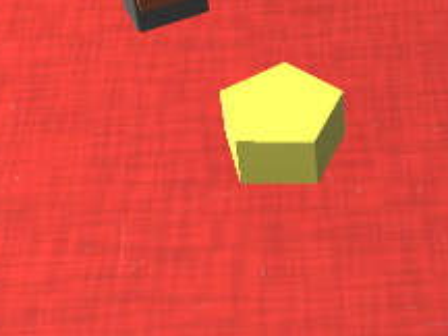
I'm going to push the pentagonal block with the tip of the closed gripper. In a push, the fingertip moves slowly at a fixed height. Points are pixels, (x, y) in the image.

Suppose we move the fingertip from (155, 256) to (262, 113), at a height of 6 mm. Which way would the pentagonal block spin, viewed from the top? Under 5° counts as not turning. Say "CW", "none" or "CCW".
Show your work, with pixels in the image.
In the image, it goes mostly up.
The center of mass is at (281, 126). Projected to the push's height, it's at (282, 133).
The push's line passes left of the center of mass.
Pushing up, left of the center of mass, turns it clockwise.
Answer: CW
